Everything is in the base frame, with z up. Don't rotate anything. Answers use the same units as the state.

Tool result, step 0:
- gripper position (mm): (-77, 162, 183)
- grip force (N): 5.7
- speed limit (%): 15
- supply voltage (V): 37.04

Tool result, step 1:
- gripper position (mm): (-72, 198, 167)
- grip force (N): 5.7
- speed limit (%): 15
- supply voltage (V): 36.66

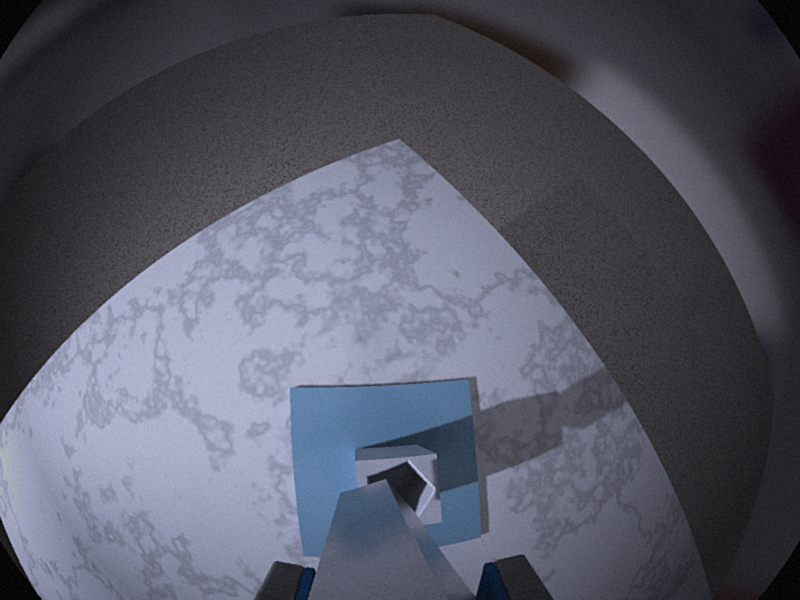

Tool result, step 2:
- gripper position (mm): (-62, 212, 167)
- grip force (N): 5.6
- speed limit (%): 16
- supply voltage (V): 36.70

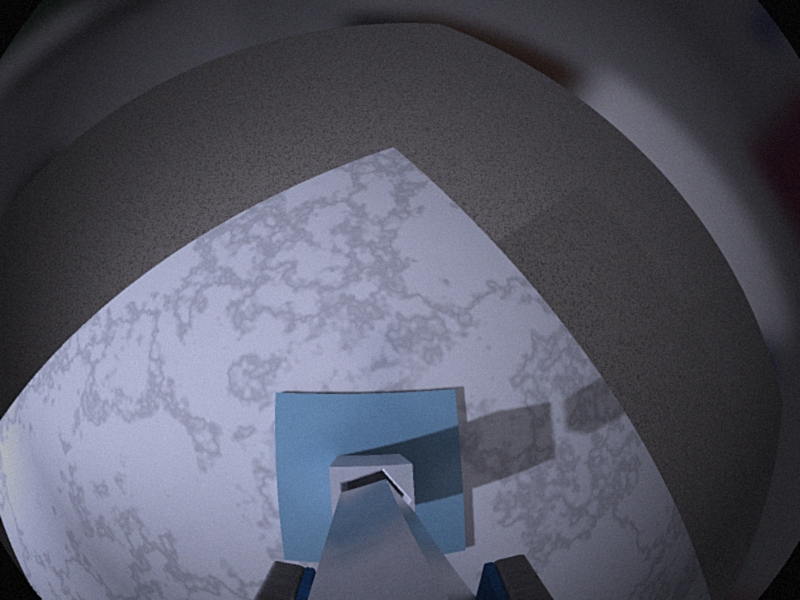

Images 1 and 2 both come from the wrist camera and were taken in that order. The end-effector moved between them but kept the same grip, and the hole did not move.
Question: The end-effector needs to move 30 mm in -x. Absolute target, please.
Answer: (-92, 212, 167)

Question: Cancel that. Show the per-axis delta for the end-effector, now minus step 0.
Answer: (15, 50, -16)
